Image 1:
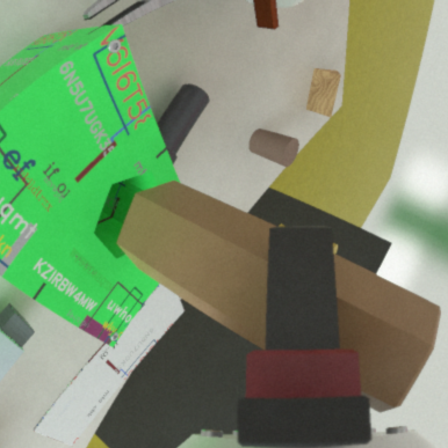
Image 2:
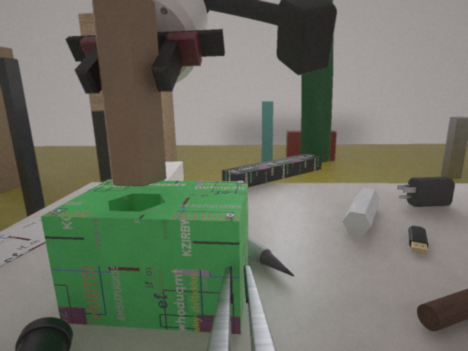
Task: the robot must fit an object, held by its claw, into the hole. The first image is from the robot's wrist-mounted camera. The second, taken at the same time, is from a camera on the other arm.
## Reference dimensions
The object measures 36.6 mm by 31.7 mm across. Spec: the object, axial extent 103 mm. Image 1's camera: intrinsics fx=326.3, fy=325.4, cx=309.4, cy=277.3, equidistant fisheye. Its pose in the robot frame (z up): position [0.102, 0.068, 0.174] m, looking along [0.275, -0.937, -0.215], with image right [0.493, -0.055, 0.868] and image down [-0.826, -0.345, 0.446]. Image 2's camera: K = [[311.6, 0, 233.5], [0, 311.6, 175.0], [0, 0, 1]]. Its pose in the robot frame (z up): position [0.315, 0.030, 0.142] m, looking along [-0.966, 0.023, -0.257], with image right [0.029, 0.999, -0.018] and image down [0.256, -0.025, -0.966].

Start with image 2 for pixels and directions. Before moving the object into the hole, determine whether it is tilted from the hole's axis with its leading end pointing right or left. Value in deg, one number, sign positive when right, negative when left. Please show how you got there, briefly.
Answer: Leading end at (139, 179)
50 mm back along its center line: (131, 99)
If it were straight, that would be at (130, 99)
The difference has a component of 0.9 px right
At about 1.75 px/mm, that's 0.9 / 1.75 = 0.5 mm
Its back end leans asin(0.5 / 50) = 1° that way, so its leading end points left
=> -1
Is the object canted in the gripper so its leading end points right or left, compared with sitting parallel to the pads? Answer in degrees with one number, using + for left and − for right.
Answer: +1
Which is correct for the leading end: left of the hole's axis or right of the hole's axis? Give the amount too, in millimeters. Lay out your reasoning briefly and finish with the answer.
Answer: Leading end at (139, 179), hole at (136, 201)
Gap along the axis ≈ 15.2 mm
Pushed straight in, it lands at (141, 202)
Its miss has a component of 4.7 px right
Scale that way ≈ 1.6 px/mm
Offset = 4.7 / 1.6 = 2.9 mm
=> right, 2.9 mm
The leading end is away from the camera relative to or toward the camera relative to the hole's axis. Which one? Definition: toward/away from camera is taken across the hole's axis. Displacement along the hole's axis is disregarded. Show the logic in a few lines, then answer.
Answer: Image 2: leading end at (139, 179), hole at (136, 201)
Image 1: leading end at (153, 223), hole at (132, 215)
Let g be the gap along the axis, d the offset away from image 2's camera, and s the offset to the right in image 2
s ≈ 2.9 mm
In image 2 it looks 13.9 mm out along the axis: 0.95 g + 0.32 d = 13.9
In image 1 it looks -1.3 mm across the axis (down is positive): 0.99 d + 0.11 s = -1.3
Solving: g = 15.2 mm, d = -1.6 mm
=> toward
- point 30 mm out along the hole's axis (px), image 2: (131, 156)
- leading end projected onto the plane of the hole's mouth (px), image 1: (129, 210)
